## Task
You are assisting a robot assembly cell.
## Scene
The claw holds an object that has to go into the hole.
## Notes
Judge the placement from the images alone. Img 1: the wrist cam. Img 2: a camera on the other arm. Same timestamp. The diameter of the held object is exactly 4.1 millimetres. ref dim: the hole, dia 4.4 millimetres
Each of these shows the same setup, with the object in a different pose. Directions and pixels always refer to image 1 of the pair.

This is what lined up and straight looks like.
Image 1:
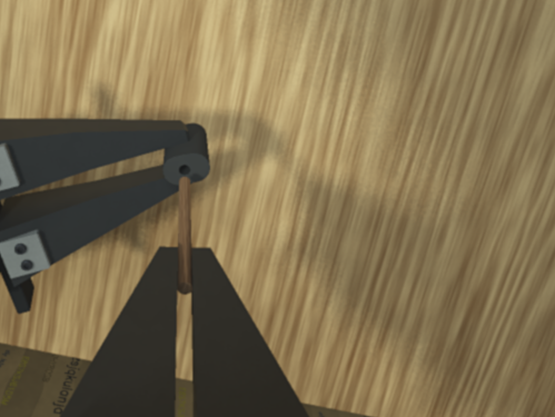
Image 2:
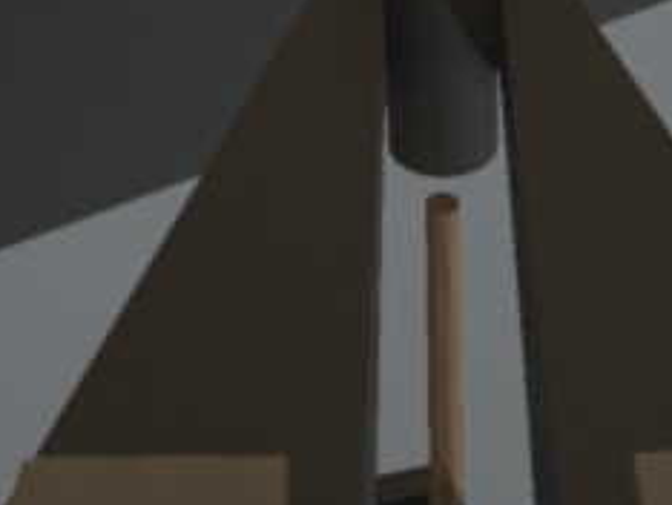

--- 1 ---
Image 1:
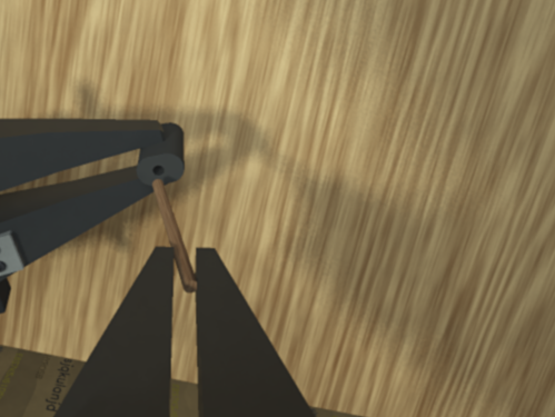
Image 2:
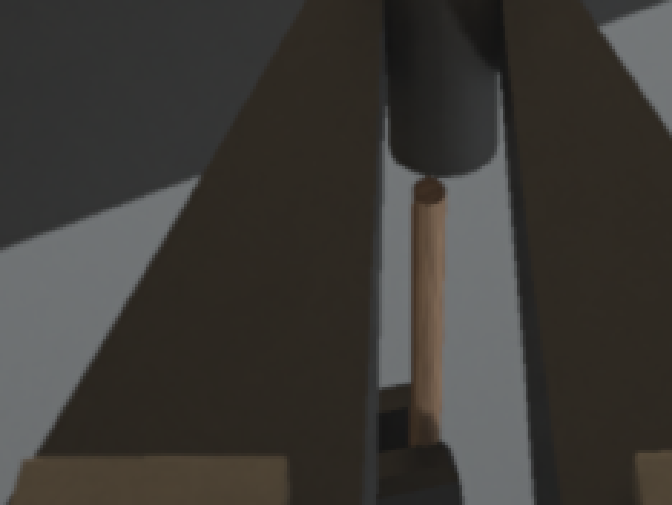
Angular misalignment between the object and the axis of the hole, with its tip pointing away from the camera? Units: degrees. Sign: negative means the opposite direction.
+2
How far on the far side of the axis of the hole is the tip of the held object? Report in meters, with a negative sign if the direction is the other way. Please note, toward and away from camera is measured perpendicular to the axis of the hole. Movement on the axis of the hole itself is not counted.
+0.0016

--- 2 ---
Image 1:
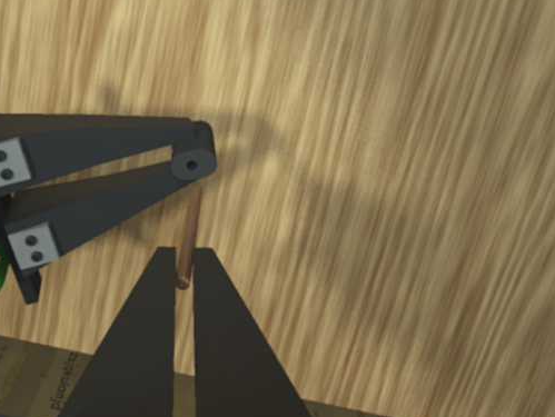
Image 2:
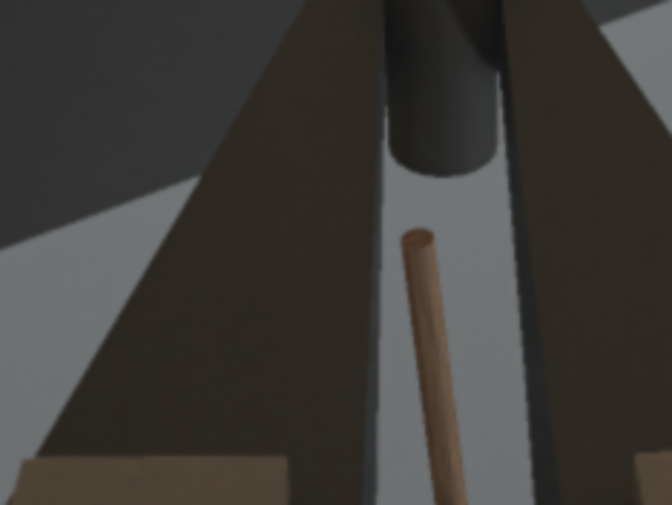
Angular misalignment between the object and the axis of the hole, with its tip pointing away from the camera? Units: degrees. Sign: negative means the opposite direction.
+5
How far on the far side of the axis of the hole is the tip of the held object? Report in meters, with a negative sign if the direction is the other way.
+0.0029

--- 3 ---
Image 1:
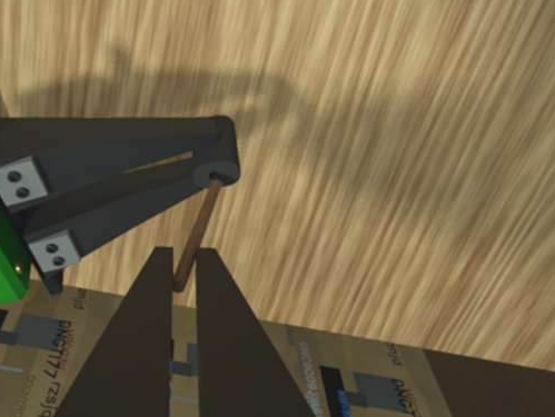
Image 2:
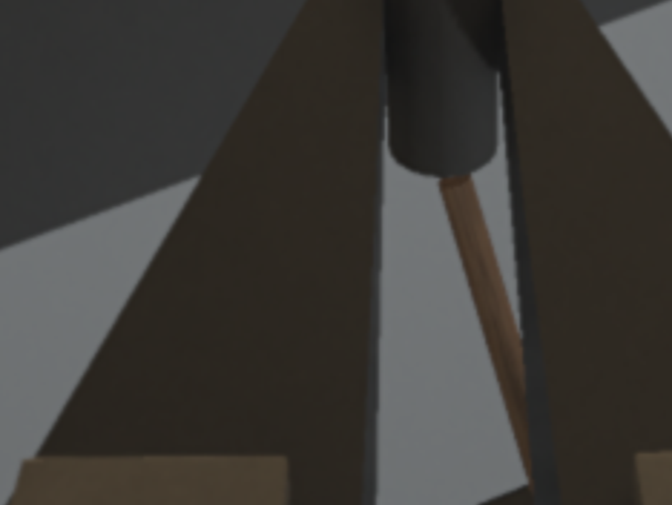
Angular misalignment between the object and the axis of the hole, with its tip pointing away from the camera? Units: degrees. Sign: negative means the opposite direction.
+15
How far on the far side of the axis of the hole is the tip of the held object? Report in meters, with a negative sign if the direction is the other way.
-0.0015
